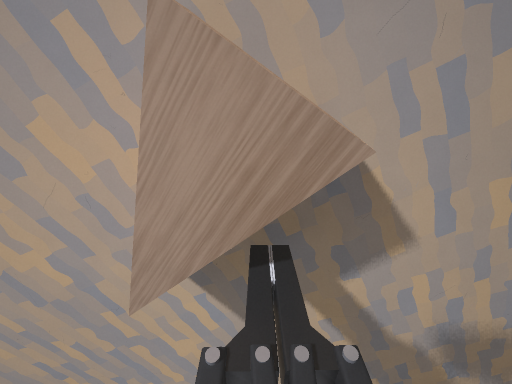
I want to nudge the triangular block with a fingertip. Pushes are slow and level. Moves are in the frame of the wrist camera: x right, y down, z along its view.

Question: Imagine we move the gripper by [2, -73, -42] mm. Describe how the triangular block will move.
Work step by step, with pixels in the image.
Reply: The push goes from [269, 257] to [281, 74].
In the image, it goes mostly up.
The center of mass is at [217, 166]. Projected to the push's height, it's at [218, 162].
The push's line passes right of the center of mass.
Pushing up, right of the center of mass, turns it counterclockwise.
Answer: It slides, and turns counterclockwise by about 35° (seen from above).
